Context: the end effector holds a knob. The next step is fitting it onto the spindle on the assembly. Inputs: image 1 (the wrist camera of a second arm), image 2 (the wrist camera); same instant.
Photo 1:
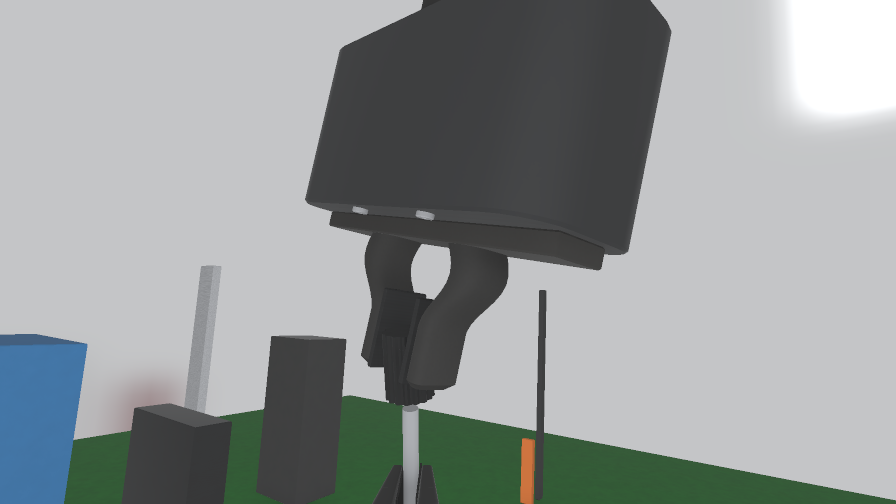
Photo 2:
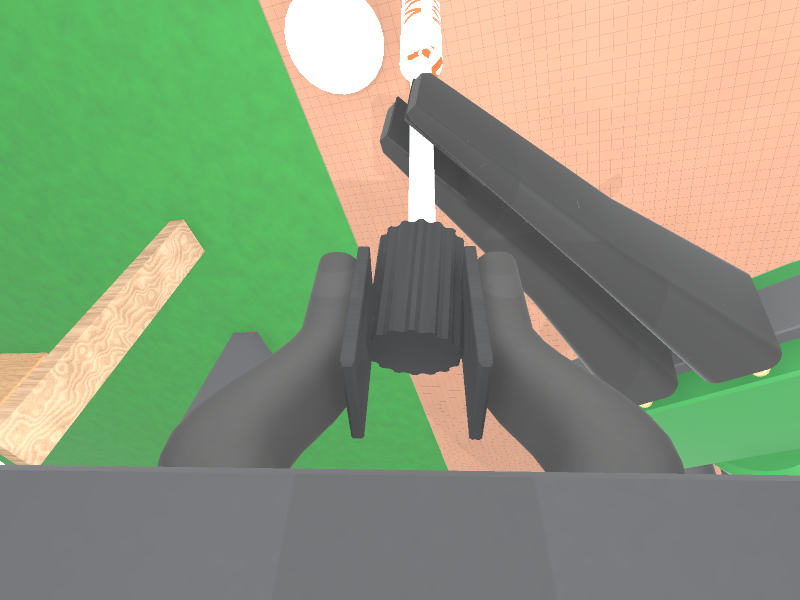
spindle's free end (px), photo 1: (410, 408)

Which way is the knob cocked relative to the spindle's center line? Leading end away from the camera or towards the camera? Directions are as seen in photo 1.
towards

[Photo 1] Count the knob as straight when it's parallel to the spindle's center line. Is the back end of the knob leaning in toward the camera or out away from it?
away
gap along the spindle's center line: 4 mm
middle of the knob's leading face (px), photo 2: (422, 248)

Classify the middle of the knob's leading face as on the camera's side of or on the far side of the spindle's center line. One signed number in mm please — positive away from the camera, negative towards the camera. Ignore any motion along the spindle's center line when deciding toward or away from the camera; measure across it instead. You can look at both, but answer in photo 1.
0

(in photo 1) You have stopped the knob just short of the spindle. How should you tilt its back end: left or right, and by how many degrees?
Right, 2.4°

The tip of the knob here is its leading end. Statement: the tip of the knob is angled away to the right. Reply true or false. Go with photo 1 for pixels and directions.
true
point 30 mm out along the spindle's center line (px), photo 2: (422, 381)
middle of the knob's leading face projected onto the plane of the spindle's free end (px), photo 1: (410, 408)
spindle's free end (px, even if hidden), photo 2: (421, 230)
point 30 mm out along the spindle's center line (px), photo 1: (409, 317)
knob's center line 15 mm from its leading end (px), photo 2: (415, 320)
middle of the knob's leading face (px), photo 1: (410, 395)
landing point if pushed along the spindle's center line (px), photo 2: (421, 230)

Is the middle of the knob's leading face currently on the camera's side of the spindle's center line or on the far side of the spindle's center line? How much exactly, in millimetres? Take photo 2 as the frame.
0 mm
